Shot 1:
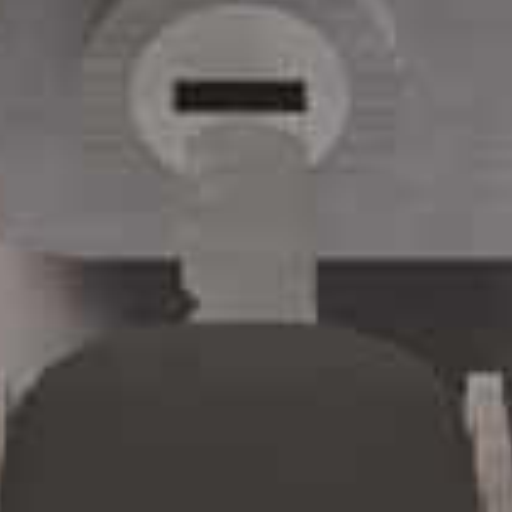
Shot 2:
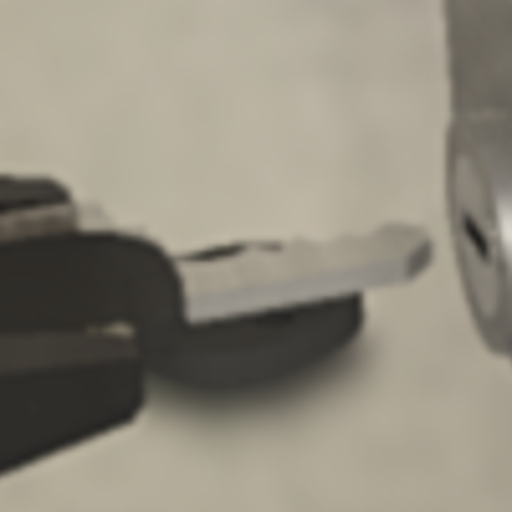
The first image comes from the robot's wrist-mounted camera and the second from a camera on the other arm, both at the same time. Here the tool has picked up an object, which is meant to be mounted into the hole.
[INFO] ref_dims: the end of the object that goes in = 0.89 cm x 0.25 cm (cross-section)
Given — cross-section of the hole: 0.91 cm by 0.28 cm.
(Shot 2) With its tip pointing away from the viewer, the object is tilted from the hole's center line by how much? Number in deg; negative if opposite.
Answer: 0
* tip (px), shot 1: (238, 132)
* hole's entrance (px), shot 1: (239, 97)
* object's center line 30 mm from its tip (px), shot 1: (238, 434)
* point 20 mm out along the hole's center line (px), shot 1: (239, 274)
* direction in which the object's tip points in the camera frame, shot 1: [0.00, -0.51, 0.86]
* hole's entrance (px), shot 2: (476, 236)
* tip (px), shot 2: (428, 244)
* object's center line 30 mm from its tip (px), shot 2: (92, 303)
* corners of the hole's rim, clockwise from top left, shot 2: (462, 202), (488, 242), (490, 270), (464, 229)
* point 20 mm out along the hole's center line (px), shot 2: (256, 275)
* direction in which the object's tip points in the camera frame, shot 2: [0.93, -0.16, 0.33]
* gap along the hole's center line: 4 mm
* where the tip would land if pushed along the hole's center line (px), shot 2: (475, 235)
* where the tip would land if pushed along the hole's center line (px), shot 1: (238, 97)
